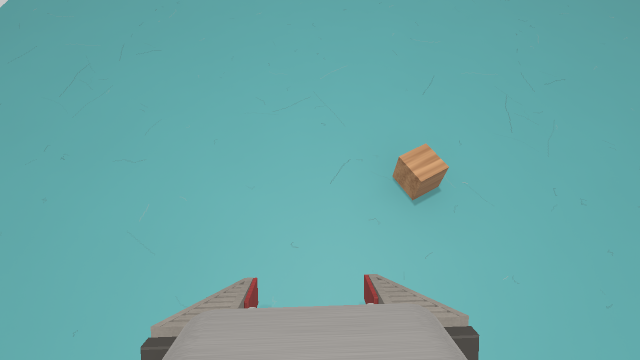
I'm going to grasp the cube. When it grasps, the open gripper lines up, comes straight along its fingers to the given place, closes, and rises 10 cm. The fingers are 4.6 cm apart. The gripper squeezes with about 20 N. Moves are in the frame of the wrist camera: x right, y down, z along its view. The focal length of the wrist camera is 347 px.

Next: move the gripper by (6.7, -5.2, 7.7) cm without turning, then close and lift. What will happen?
It's held firmly, and lifts cleanly.

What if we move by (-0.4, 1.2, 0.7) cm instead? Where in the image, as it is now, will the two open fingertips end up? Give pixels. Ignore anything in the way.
(250, 312) and (352, 308)

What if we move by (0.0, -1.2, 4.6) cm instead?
(272, 242) and (353, 240)

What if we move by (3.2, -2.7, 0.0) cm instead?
(332, 228) and (437, 225)

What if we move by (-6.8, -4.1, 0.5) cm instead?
(106, 194) and (210, 192)

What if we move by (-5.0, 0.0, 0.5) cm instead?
(148, 286) and (252, 283)

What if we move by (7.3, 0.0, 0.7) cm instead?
(422, 285) and (522, 282)
